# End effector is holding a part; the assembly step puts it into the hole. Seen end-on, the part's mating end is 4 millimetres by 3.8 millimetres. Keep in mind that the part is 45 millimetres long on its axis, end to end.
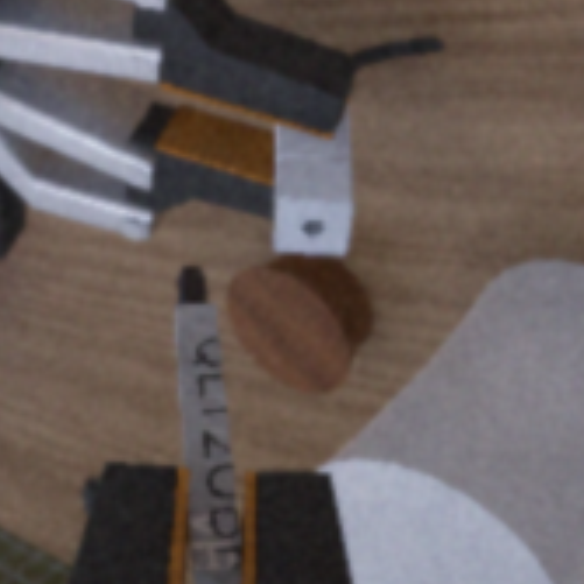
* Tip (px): (191, 274)
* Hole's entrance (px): (313, 228)
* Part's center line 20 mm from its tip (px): (201, 397)
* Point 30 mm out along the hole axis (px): (315, 380)
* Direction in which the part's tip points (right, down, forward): [-0.08, -0.65, 0.75]
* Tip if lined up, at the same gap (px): (314, 350)
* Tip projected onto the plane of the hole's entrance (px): (203, 151)
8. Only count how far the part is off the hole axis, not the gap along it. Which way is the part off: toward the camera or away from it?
Toward the camera, 15.8 mm.
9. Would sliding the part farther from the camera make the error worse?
No
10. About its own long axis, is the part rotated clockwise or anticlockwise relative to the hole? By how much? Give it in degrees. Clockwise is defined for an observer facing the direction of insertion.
Can't tell exactly from this view: probably between 25° clockwise and 23° anticlockwise. I'd look again from closer, or from another side.
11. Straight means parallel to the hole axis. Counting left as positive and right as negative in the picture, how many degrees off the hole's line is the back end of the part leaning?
-8°
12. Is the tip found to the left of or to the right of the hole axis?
Left
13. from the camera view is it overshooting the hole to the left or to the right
to the left
